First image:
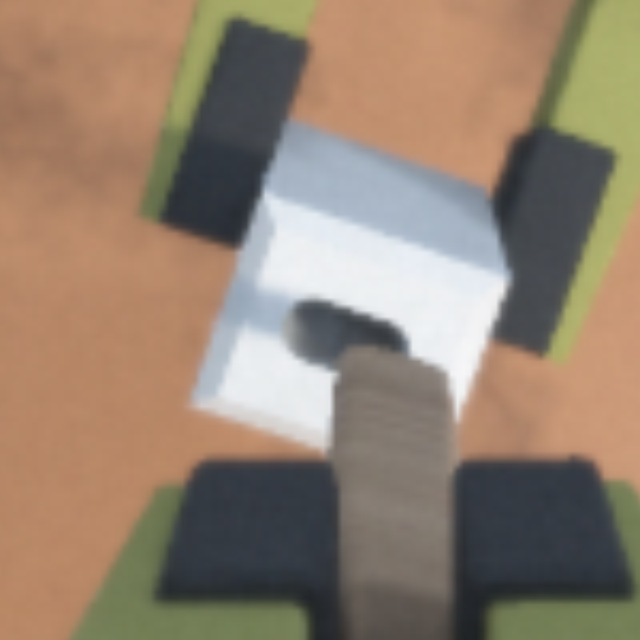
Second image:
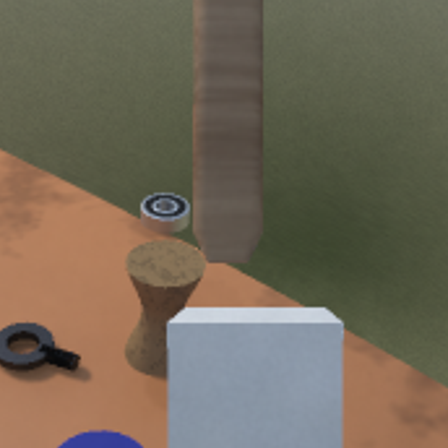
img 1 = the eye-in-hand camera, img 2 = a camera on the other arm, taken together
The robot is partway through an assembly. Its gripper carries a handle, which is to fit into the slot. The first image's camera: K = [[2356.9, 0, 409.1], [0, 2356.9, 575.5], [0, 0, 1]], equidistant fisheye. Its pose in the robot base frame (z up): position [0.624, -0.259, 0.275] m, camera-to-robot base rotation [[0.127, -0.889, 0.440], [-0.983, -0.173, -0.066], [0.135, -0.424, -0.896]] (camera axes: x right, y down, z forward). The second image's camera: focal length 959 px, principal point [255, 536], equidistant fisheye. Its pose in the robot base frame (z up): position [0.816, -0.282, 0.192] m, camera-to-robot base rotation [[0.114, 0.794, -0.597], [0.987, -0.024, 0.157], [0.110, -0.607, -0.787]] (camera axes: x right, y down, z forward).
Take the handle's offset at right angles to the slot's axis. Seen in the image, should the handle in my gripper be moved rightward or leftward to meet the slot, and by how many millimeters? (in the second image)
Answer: Rightward, 3.7 mm
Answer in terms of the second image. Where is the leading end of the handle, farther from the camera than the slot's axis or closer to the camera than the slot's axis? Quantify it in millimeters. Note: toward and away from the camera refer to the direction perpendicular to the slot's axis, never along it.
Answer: Closer, 0.8 mm
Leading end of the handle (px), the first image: [393, 365]
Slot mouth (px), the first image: [346, 341]
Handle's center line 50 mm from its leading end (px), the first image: [395, 568]
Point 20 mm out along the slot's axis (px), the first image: [341, 403]
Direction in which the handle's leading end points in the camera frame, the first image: [-0.01, -0.32, 0.95]
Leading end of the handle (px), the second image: [227, 261]
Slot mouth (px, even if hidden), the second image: [257, 312]
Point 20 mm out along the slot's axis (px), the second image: [256, 160]
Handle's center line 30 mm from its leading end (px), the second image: [228, 42]
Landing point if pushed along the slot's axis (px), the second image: [227, 311]
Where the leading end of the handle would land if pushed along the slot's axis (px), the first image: [393, 347]
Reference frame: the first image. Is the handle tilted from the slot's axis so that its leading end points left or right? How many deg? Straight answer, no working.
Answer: 0°
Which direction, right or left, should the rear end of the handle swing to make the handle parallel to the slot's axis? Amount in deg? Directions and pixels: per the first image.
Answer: 0°
